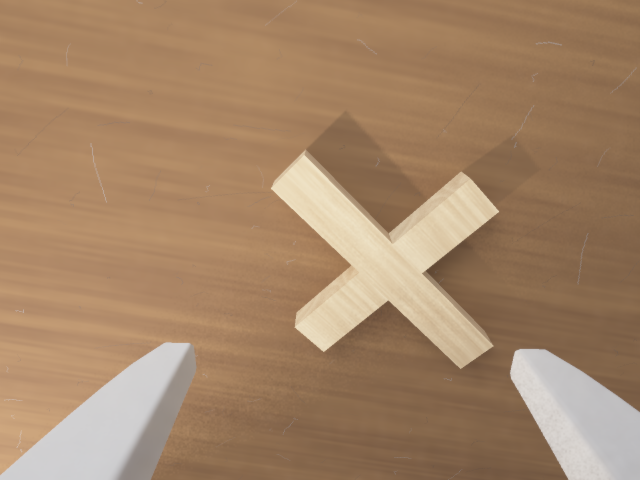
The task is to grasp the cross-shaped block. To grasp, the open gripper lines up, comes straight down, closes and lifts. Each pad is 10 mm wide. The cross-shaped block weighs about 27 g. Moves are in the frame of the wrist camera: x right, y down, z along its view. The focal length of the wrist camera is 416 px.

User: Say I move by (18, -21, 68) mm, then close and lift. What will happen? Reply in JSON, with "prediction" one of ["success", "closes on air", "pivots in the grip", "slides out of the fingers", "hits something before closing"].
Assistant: {"prediction": "success"}
